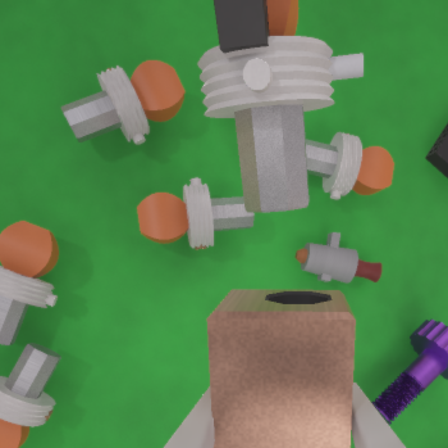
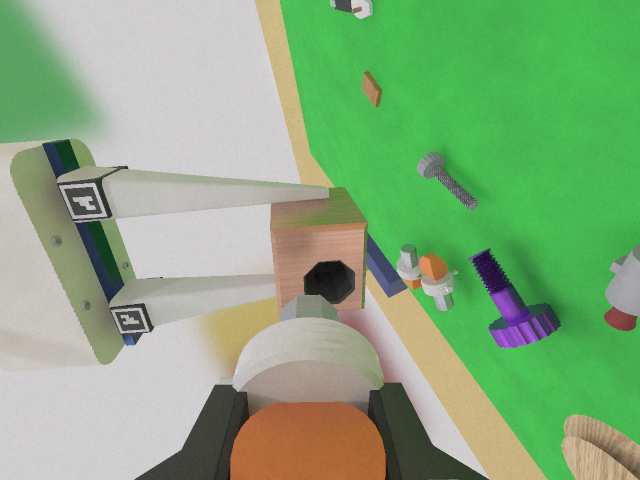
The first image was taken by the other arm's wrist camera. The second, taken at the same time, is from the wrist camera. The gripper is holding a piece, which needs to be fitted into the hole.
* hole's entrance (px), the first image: (298, 297)
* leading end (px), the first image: (277, 208)
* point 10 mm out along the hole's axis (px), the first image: (298, 266)
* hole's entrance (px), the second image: (329, 283)
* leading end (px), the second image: (309, 317)
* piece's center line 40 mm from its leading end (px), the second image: (308, 422)
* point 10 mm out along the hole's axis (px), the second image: (333, 297)
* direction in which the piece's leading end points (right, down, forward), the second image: [-0.03, -0.36, 0.93]
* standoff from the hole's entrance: 28.2 mm
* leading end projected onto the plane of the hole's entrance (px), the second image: (302, 273)
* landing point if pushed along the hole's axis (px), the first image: (278, 304)
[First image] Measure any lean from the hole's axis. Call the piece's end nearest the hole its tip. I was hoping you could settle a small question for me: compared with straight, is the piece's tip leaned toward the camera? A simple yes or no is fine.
No
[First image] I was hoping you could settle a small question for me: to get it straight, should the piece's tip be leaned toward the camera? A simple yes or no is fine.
Yes
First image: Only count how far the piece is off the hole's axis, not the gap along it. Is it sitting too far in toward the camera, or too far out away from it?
Too far in toward the camera
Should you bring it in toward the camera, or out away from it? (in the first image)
Out away from it
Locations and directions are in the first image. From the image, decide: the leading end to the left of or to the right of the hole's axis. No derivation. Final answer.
left
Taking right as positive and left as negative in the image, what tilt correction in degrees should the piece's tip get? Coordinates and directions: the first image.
-5°
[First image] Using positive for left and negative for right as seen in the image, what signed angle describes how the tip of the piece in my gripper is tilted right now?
-5°
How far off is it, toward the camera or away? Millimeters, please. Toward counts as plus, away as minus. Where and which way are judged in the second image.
+7.6 mm
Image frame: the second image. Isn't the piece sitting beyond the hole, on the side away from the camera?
No
